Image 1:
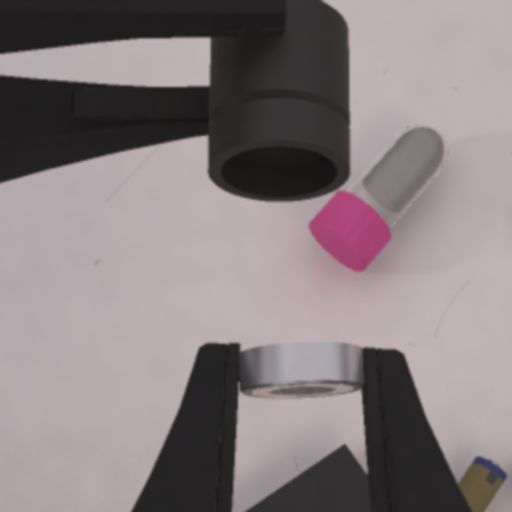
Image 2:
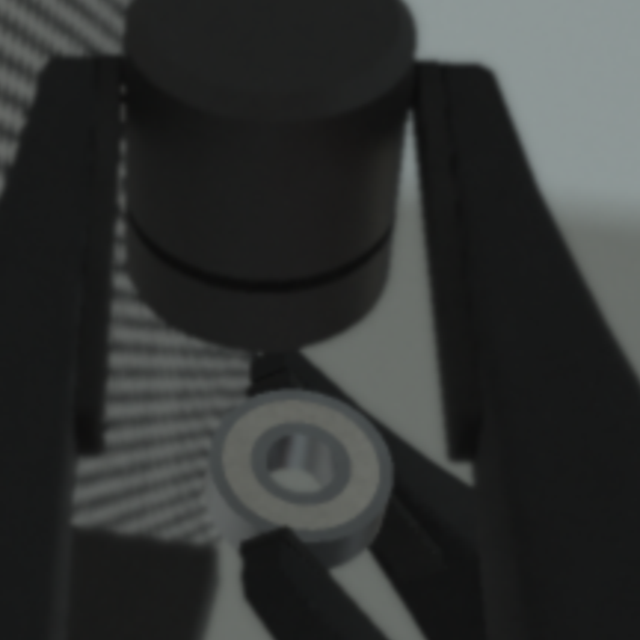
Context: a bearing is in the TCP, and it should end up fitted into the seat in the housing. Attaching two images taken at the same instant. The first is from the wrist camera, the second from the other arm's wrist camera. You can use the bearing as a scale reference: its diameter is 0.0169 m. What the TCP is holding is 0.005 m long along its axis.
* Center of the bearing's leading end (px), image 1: (300, 352)
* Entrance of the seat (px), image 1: (279, 173)
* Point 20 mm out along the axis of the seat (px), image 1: (278, 302)
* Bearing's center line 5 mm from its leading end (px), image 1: (302, 389)
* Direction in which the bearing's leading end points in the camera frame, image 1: [-0.04, -0.99, 0.13]
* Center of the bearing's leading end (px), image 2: (301, 463)
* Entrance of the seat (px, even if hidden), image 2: (257, 255)
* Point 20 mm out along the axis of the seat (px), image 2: (248, 421)
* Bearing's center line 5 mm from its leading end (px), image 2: (293, 495)
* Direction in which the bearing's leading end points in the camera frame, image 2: [0.10, -0.72, -0.69]
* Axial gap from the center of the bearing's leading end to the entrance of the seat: 2.9 cm
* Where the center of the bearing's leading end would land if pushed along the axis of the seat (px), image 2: (320, 233)
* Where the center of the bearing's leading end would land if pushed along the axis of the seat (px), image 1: (300, 158)
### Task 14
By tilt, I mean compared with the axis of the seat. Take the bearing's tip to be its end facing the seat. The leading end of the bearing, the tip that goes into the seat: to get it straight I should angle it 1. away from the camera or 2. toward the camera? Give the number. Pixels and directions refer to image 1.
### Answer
1
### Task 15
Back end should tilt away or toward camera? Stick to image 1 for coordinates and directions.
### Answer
toward
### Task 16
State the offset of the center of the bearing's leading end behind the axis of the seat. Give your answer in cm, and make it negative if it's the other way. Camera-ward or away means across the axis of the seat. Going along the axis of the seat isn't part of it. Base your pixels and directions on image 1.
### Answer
-0.5
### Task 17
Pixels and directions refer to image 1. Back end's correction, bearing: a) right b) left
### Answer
b
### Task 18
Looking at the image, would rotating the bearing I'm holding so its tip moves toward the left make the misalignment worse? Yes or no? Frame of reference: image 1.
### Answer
Yes
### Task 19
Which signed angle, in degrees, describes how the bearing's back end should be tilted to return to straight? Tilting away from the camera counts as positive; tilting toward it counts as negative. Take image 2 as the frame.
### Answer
-3°
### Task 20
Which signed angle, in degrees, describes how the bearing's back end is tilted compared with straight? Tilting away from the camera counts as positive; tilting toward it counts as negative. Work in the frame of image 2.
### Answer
+3°
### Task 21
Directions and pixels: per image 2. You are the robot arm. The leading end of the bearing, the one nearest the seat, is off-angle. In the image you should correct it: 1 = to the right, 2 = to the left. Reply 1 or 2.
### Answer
2
